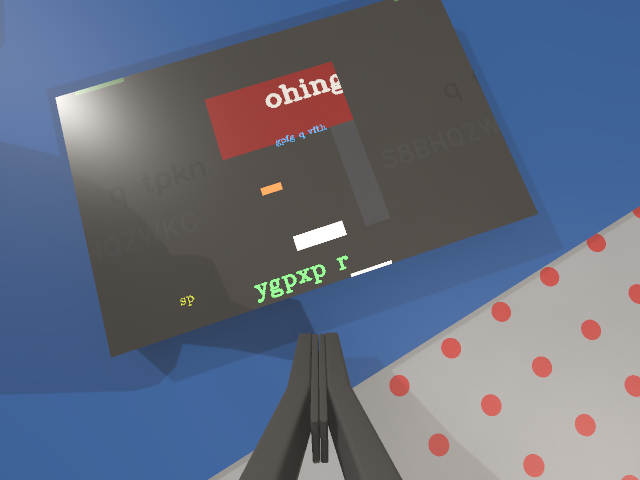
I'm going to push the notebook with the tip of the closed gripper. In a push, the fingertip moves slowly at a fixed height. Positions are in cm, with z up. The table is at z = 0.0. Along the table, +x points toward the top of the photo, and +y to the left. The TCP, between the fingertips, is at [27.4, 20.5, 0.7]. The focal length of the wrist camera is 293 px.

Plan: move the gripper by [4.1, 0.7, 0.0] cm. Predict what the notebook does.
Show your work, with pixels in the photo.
The push goes from [319, 352] to [298, 230].
In the photo, it goes mostly up.
The center of mass is at [290, 161].
The push's line passes through the center of mass.
Pushing up, through the center of mass, slides it with almost no turn.
Answer: It slides along with almost no turn.
